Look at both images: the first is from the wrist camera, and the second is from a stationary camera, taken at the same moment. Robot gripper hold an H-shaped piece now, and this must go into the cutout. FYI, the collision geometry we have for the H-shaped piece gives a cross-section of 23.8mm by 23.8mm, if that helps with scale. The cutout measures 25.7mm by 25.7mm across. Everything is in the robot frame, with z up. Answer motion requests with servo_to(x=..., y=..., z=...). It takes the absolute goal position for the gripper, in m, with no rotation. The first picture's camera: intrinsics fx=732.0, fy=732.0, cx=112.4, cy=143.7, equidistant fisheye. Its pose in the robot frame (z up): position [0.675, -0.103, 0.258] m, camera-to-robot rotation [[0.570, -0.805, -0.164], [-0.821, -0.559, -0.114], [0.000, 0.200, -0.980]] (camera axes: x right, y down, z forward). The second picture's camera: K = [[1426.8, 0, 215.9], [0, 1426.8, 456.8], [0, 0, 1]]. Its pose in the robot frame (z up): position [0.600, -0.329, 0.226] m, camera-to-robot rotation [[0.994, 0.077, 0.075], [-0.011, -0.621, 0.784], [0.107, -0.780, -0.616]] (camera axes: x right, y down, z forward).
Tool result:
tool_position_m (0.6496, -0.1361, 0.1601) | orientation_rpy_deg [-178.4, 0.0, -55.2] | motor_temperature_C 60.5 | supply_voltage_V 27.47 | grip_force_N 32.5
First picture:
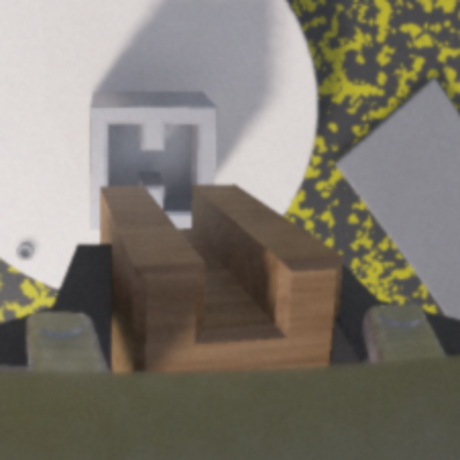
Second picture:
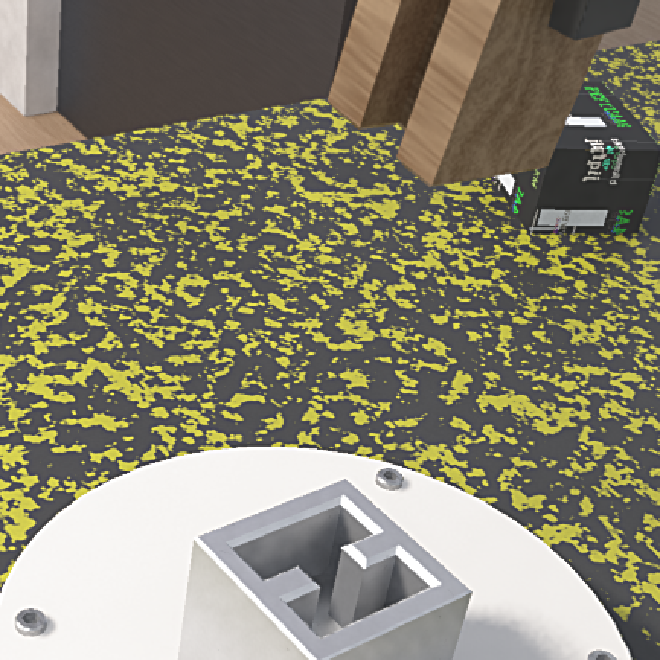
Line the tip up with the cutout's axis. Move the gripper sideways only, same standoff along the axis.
servo_to(x=0.6469, y=-0.1403, z=0.1601)
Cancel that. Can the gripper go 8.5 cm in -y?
servo_to(x=0.6496, y=-0.2211, z=0.1601)
